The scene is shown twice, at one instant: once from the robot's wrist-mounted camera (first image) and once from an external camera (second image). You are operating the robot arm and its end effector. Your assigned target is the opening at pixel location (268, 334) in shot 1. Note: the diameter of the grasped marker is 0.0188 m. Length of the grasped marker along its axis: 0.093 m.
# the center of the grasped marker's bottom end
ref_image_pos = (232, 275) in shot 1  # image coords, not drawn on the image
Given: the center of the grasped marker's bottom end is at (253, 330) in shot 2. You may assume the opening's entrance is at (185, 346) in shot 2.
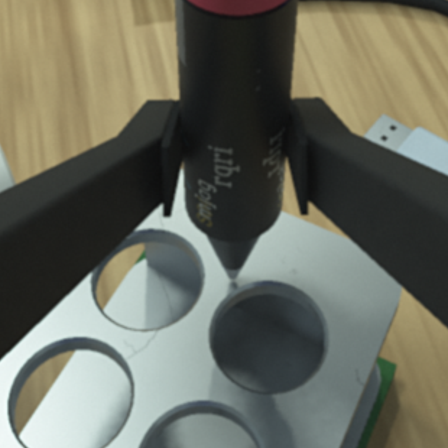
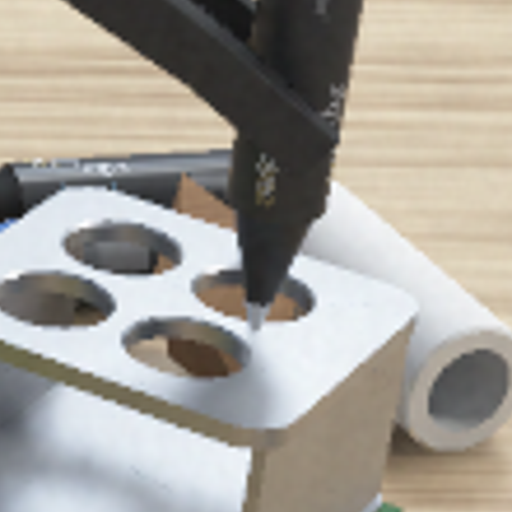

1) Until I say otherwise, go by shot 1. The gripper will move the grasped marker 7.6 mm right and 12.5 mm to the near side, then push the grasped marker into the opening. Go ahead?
Yes. It's already straight, so go ahead.
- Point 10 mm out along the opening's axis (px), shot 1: (269, 310)
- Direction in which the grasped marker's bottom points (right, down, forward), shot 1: [-0.01, 0.73, 0.68]
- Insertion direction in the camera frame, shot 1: [0.01, 0.73, 0.68]
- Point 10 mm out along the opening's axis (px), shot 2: (193, 299)
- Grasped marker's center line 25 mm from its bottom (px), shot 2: (273, 213)
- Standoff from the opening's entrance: 1.3 mm
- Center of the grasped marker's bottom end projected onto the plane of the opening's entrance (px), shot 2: (252, 336)
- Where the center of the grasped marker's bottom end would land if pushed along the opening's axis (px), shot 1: (232, 279)
